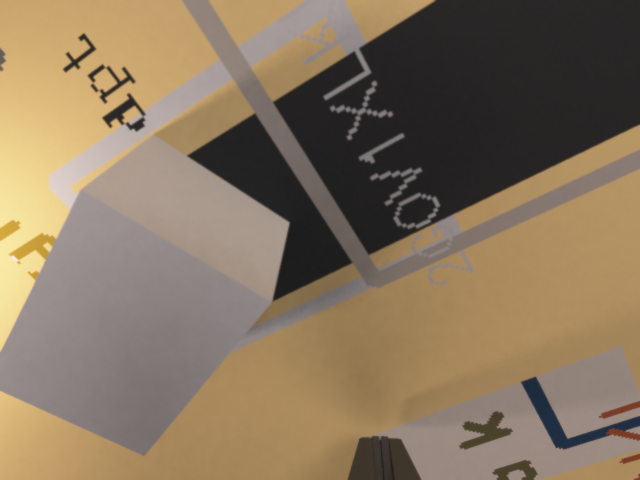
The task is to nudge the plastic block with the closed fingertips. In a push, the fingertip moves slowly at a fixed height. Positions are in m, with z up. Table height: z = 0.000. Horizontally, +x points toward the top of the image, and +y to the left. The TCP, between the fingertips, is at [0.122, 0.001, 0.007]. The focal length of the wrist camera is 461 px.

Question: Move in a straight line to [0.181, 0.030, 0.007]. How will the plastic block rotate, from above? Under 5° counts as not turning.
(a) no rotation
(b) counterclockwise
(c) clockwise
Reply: b
